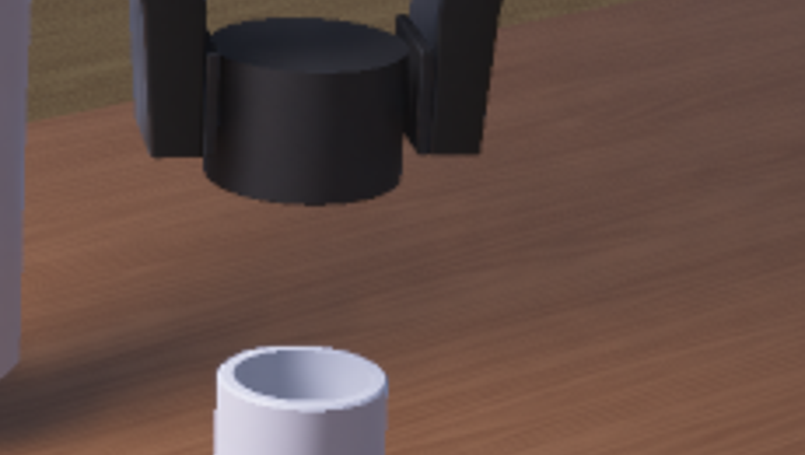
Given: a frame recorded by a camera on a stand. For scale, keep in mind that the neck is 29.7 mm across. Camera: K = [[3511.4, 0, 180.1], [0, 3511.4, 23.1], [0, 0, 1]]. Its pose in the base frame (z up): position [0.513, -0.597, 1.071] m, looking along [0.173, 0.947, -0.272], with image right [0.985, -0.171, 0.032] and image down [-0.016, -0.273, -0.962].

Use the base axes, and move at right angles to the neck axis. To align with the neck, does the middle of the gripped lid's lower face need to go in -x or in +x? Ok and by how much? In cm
-x, 0.01 cm

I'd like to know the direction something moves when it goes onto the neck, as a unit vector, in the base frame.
[0.00, 0.00, -1.00]

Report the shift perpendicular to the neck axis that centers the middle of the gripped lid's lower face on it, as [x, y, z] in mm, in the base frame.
[-0.1, -7.9, 0.0]

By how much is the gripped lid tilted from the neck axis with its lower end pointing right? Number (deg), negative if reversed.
0

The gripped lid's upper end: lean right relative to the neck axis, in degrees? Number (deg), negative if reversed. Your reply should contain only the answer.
0

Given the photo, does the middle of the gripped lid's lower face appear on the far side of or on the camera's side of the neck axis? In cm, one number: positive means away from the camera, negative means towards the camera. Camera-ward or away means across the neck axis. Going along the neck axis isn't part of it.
0.77

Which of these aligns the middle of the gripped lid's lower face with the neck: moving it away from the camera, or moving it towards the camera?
towards

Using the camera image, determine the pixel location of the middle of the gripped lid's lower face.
(302, 174)

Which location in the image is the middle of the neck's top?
(303, 375)

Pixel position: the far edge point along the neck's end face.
(304, 345)

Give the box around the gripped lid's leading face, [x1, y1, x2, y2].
[204, 144, 401, 206]

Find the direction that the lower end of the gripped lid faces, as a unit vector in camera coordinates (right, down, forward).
[-0.03, 0.96, 0.27]

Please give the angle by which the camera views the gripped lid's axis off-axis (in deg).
72°

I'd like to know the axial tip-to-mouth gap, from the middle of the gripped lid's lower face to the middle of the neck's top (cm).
3.41 cm

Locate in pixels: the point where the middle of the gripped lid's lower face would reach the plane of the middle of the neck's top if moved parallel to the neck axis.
(294, 358)
